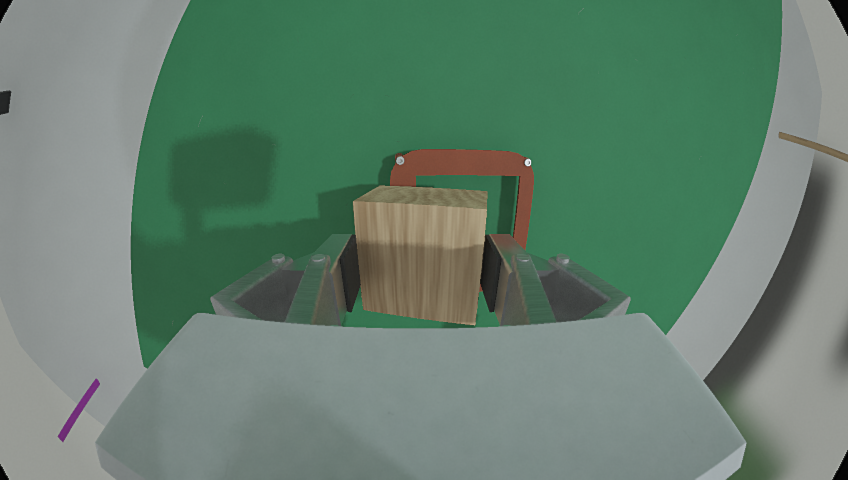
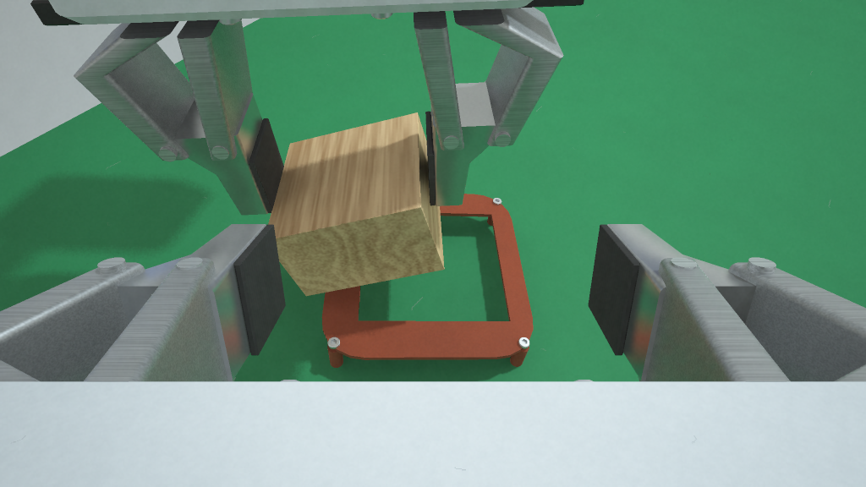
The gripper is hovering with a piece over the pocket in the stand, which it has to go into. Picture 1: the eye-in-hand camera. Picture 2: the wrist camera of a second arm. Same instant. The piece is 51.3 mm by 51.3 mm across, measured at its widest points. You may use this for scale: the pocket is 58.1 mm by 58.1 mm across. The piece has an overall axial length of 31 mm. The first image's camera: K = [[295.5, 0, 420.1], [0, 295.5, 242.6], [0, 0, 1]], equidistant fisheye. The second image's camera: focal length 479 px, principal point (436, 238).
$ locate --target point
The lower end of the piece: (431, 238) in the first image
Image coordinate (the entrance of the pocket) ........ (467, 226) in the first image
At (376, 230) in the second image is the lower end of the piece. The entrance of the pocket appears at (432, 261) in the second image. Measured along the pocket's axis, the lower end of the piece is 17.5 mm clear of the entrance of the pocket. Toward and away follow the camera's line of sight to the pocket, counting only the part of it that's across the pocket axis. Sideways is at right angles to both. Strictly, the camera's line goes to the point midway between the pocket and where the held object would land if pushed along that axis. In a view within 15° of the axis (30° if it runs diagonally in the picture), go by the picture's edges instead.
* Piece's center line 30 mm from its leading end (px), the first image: (417, 266)
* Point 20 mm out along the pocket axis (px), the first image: (477, 240)
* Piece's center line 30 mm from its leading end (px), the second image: (347, 173)
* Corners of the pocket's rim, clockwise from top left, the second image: (365, 211), (491, 214), (510, 321), (357, 320)
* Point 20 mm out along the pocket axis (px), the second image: (436, 229)
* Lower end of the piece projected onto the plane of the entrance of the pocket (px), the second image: (377, 259)
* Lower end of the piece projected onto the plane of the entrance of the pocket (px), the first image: (427, 226)
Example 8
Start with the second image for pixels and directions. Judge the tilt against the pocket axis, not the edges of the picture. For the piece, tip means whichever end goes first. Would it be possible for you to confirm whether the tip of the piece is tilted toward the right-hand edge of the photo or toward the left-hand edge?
It is tilted toward the right-hand edge.
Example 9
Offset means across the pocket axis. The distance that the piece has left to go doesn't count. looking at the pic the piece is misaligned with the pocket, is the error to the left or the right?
to the left
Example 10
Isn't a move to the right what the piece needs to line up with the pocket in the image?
Yes
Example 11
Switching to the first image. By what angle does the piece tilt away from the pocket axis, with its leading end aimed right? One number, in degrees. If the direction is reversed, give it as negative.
16
